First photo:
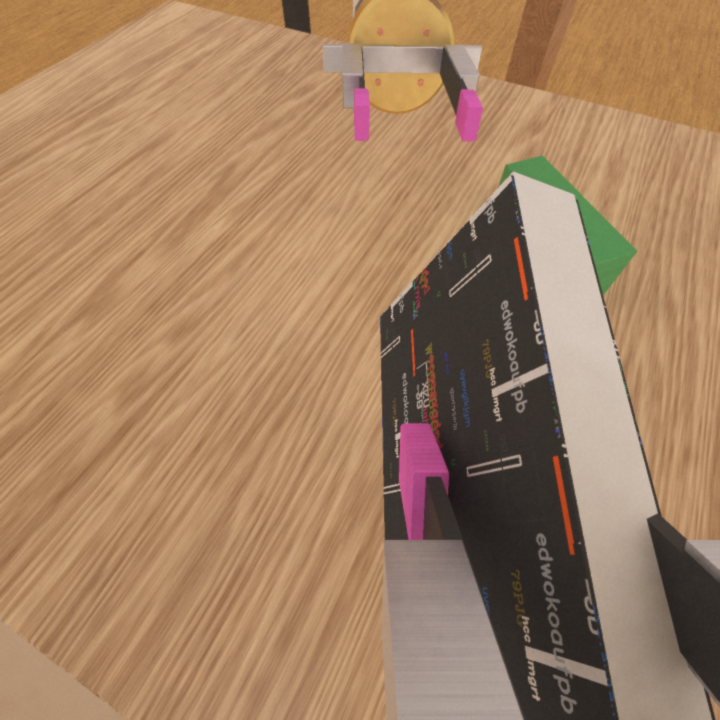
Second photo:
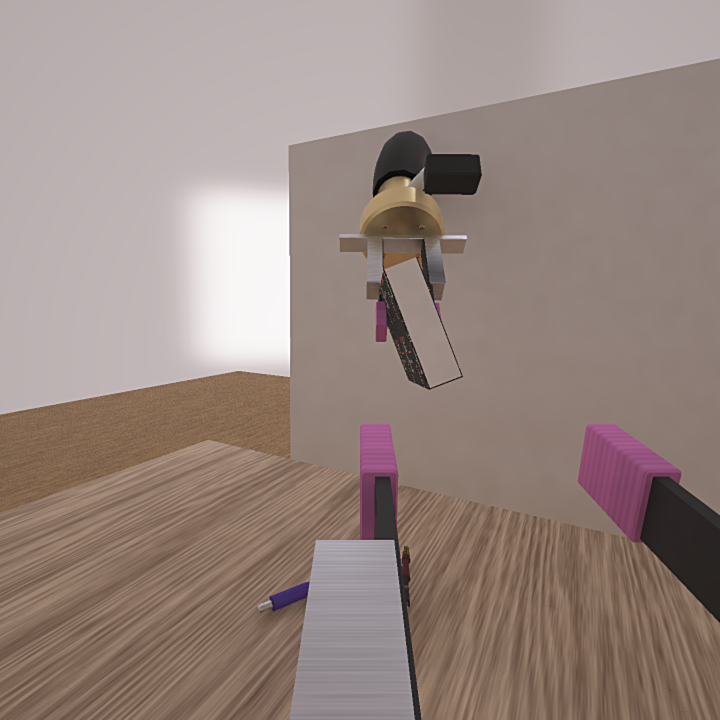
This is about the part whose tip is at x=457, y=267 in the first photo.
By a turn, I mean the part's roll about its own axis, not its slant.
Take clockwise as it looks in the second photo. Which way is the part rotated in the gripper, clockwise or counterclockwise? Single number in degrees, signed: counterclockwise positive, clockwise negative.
22.0
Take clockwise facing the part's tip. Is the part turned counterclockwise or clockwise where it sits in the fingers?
Counterclockwise
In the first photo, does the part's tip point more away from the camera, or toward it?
Away
